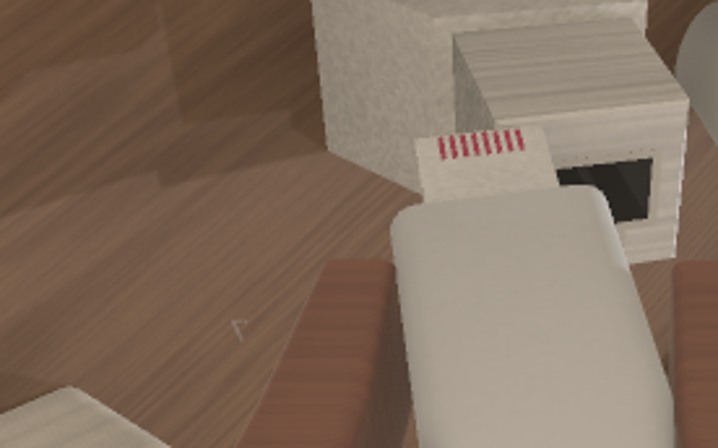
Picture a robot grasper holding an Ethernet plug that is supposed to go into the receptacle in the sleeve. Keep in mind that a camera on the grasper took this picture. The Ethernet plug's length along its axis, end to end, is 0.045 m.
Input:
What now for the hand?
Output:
Tilt the Ethernet plug's back end 7° right, pivoting on its tip. Turn it 4° clockwise, as seen from its back end. Move the Ethernet plug 8.0 mm right and 10.0 mm away from the camera. Then slide it straight in.
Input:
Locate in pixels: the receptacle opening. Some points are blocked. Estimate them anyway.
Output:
[592, 195]
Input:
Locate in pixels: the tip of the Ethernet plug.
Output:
[480, 160]
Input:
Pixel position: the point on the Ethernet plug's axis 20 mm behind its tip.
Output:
[512, 297]
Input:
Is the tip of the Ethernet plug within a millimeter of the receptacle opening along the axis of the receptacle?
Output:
yes
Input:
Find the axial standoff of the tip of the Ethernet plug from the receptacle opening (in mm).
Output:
0.9
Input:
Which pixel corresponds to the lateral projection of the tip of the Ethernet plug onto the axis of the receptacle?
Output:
[594, 200]
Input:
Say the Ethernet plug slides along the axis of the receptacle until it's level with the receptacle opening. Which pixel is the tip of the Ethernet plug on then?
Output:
[478, 155]
